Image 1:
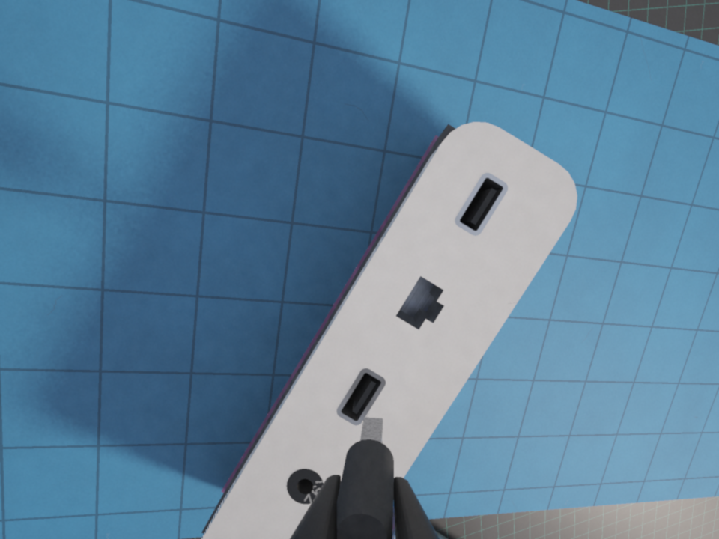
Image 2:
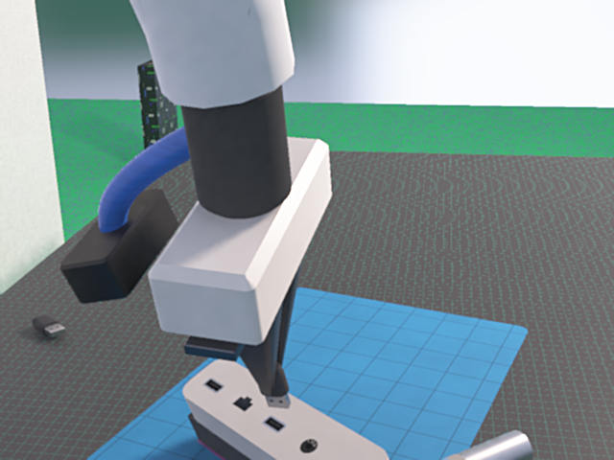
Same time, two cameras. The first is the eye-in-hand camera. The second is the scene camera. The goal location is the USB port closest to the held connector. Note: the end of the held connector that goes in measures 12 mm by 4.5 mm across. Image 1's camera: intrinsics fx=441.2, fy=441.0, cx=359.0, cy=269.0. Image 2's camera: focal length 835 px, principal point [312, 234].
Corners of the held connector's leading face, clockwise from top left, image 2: [270, 400], [291, 402], [288, 409], [268, 407]
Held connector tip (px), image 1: [372, 441]
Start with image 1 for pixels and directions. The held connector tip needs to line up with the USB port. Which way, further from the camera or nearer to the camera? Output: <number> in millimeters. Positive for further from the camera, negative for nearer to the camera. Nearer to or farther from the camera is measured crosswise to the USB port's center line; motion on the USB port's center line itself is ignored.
-5.7
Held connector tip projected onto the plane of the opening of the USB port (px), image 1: [372, 419]
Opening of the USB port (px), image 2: [274, 424]
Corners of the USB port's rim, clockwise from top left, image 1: [365, 371], [382, 381], [356, 421], [340, 412]
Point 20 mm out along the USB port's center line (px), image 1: [358, 433]
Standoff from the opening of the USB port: 11.8 mm
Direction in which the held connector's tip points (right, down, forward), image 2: [0.19, 0.78, 0.60]
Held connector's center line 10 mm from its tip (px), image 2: [275, 392]
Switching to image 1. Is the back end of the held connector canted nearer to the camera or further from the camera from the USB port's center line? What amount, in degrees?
Further, 5 degrees
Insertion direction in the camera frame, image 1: [0.03, -0.09, 1.00]
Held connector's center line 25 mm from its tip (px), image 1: [364, 521]
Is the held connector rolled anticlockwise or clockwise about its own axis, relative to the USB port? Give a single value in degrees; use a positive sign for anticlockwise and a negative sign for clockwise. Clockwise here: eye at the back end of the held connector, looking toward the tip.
30
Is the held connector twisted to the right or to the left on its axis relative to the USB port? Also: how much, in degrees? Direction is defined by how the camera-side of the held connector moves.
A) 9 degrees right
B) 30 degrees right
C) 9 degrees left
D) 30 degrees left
D
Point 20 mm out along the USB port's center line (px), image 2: [263, 398]
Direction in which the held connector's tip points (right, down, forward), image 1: [0.09, -0.18, 0.98]
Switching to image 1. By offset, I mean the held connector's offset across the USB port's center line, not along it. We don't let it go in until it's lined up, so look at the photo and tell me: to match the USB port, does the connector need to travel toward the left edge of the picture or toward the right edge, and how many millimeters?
Toward the left edge, 3.2 mm
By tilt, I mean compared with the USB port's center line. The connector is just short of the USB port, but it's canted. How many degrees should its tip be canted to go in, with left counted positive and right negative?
+3°
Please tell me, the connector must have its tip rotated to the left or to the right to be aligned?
To the left.
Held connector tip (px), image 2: [279, 405]
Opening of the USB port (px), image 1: [361, 397]
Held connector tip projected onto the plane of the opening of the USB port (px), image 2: [285, 420]
